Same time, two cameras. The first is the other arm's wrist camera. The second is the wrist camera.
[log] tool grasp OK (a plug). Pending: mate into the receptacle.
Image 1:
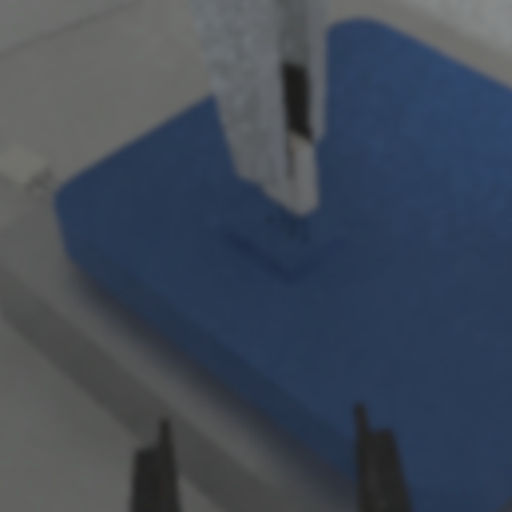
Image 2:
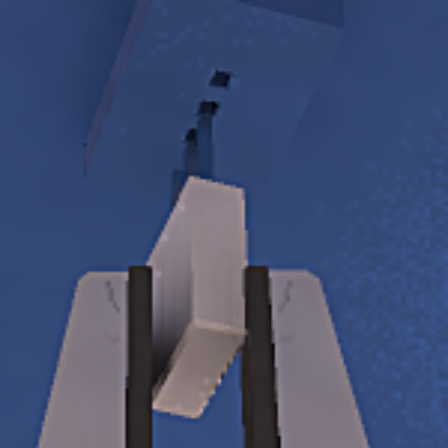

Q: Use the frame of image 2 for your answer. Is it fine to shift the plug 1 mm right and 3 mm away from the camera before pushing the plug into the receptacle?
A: Not yet. That move goes the wrong way. Shift the plug 1 mm right and 3 mm toward the camera. Then push it straight in.

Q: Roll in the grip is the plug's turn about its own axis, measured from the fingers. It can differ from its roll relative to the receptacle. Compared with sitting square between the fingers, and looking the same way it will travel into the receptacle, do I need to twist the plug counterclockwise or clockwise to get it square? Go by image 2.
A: counterclockwise

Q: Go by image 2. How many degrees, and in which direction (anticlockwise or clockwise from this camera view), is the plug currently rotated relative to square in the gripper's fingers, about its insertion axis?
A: 19°, clockwise
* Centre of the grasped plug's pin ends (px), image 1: [295, 234]
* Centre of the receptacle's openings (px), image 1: [281, 226]
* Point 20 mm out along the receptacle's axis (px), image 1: [270, 128]
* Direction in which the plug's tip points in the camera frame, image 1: [0.05, 0.74, 0.67]
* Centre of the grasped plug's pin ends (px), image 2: [191, 147]
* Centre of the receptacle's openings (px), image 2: [207, 109]
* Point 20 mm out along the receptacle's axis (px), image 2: [215, 340]
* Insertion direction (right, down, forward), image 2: [0.02, -0.79, 0.62]
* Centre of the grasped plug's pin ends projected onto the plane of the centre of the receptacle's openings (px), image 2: [191, 146]
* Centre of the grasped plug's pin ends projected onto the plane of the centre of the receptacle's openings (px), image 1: [295, 235]
